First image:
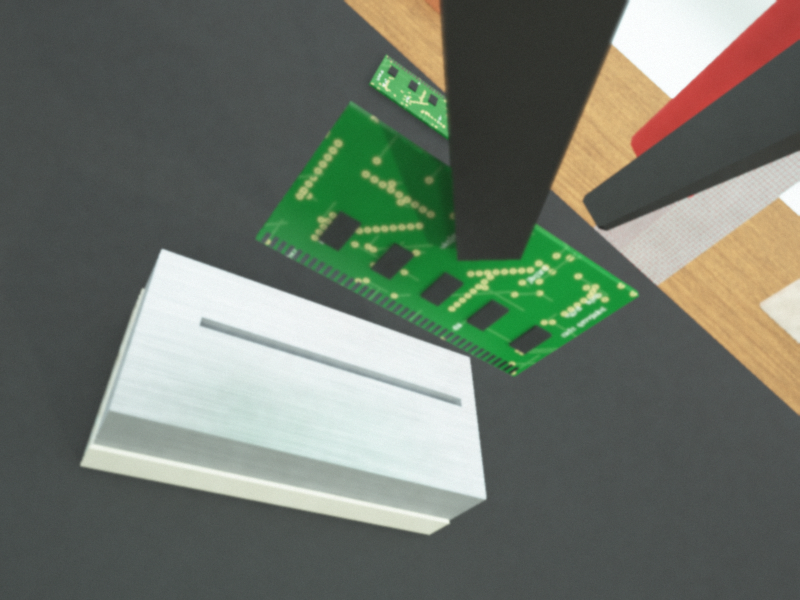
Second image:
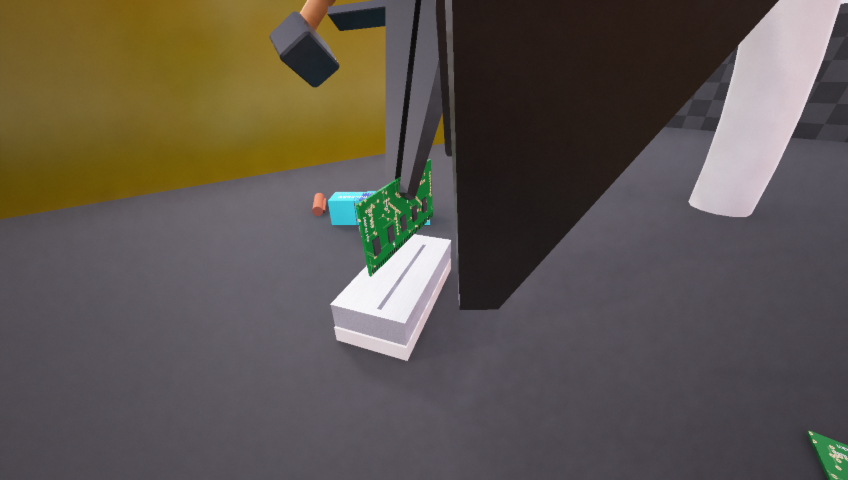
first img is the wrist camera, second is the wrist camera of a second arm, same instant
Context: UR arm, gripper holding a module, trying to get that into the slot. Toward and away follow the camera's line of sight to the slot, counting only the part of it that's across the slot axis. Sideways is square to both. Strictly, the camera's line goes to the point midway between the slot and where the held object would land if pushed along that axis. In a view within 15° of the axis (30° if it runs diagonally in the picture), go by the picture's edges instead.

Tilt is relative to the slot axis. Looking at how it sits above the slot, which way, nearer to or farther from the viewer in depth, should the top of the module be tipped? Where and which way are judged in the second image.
Away from the viewer

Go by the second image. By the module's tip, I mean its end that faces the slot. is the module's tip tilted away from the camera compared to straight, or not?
yes

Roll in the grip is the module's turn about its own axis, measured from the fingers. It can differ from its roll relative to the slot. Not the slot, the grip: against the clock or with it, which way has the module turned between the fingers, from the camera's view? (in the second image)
with

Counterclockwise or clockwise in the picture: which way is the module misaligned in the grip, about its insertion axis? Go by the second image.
clockwise

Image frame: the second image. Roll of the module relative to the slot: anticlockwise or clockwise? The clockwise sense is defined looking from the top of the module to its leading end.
Clockwise

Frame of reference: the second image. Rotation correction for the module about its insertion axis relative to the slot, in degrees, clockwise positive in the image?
-7

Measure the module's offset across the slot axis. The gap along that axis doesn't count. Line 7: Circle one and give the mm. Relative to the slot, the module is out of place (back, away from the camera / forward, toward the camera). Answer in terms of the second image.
Forward, toward the camera, 2.6 mm

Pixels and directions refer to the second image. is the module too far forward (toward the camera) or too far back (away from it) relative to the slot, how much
too far forward, 2.6 mm

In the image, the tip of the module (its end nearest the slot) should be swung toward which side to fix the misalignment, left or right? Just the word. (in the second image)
left

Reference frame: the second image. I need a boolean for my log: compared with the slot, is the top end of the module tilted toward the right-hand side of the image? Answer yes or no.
no

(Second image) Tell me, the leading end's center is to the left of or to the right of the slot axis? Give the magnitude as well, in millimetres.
Right, 1.2 mm

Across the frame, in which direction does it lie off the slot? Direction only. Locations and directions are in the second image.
right
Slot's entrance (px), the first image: (343, 366)
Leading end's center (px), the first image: (396, 312)
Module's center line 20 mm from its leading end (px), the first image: (445, 267)
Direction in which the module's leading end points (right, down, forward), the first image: [-0.56, 0.52, 0.64]
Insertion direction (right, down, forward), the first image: [-0.52, 0.56, 0.64]
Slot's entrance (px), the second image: (405, 271)
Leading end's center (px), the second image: (406, 241)
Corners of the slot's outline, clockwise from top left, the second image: (422, 244), (426, 244), (381, 309), (376, 308)
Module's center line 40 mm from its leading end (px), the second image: (400, 180)
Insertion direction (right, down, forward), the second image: [0.01, 0.88, 0.48]
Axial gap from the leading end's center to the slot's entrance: 24.6 mm
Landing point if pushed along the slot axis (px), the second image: (407, 273)
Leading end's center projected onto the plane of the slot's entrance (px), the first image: (350, 361)
